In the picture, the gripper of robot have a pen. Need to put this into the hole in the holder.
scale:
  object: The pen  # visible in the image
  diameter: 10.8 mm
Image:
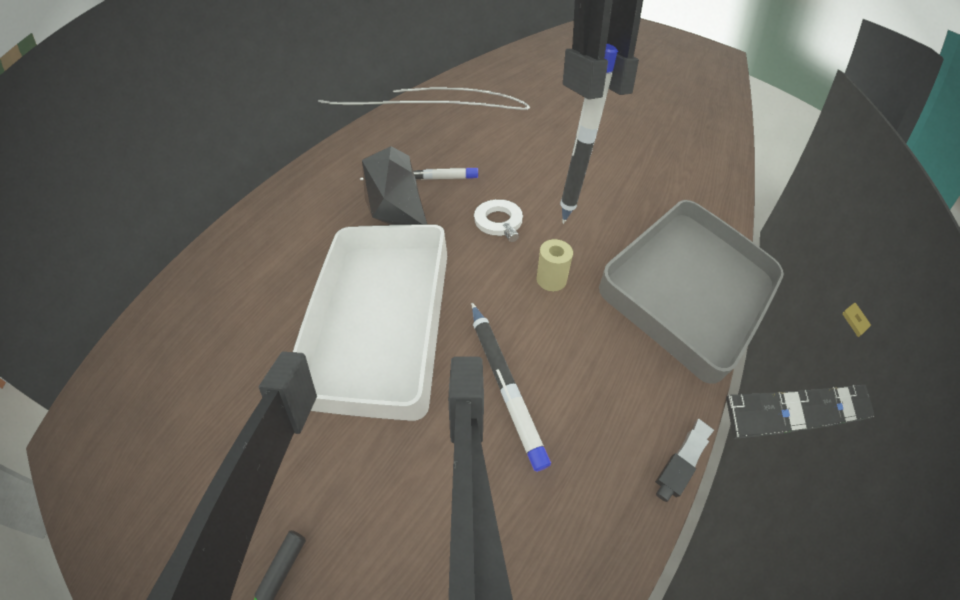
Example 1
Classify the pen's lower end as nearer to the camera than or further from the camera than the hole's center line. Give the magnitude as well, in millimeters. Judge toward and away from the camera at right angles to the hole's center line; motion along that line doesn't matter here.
4.1 mm further
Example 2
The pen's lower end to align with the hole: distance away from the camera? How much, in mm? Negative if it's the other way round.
-4.1
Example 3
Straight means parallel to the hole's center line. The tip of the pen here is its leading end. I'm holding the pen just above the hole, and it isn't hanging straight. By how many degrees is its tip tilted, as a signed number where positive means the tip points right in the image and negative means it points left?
-4°
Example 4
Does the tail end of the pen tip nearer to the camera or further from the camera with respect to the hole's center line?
Nearer
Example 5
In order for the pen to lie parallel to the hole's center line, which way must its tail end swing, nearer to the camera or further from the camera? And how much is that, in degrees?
4 degrees further
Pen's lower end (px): (563, 222)
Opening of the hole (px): (556, 251)
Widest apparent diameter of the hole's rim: 15 px
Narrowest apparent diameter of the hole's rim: 11 px
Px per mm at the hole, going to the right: 1.4
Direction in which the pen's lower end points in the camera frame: [-0.02, 0.52, 0.85]
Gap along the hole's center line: 24.6 mm
